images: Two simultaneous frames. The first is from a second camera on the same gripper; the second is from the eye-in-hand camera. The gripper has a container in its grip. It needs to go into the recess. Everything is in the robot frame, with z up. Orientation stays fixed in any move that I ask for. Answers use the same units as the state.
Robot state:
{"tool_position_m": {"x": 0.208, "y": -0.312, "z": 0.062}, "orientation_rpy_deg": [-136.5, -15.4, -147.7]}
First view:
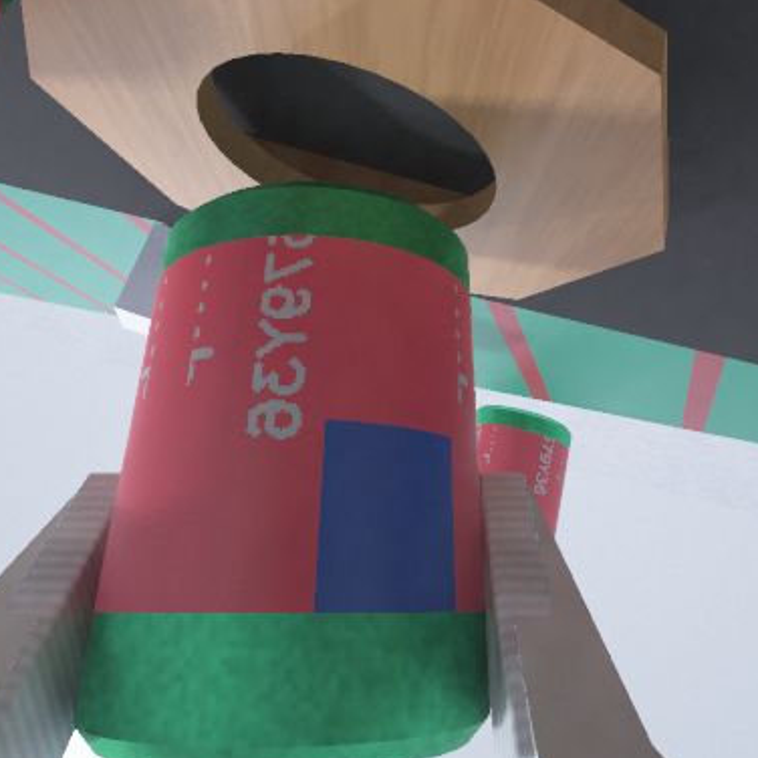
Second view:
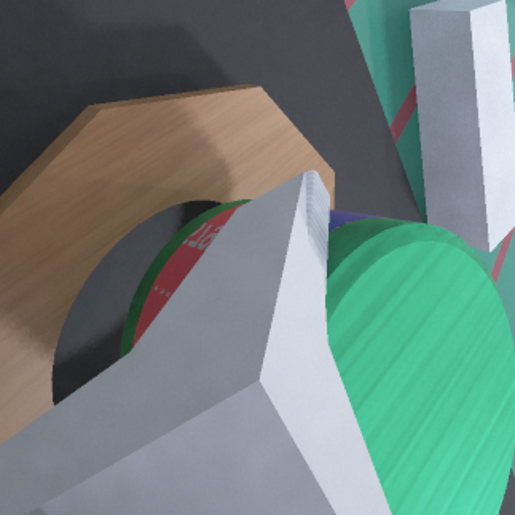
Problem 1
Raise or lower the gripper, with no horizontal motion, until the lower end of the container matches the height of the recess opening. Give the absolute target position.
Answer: {"x": 0.208, "y": -0.312, "z": 0.050}
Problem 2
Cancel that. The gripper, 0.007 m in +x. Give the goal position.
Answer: {"x": 0.215, "y": -0.312, "z": 0.062}
